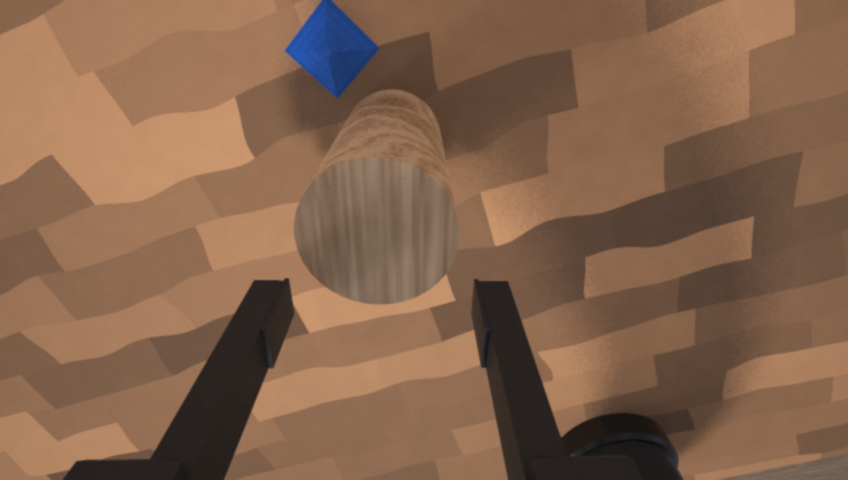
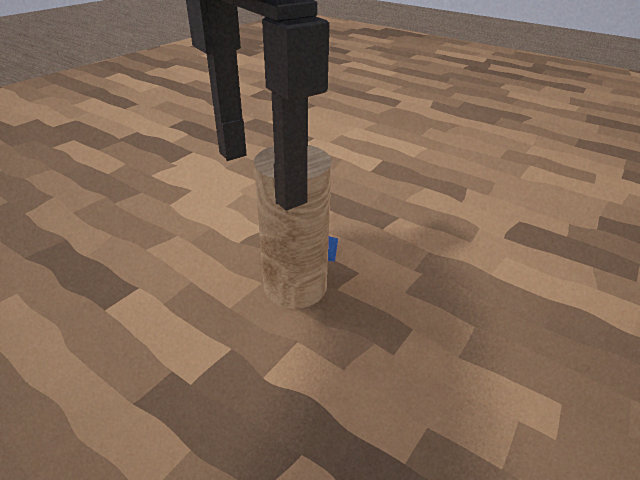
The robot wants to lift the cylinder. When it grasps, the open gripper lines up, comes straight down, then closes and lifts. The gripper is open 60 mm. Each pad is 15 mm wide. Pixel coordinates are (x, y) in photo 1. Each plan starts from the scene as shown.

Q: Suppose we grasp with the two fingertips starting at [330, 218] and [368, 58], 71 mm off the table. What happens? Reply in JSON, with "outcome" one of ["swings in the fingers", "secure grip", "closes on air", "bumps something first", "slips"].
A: {"outcome": "bumps something first"}

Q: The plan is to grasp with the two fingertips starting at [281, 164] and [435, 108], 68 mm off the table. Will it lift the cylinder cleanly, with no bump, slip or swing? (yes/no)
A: no

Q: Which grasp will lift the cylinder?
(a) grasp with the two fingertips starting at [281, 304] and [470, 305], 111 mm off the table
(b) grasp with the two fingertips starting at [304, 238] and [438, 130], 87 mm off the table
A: (b)
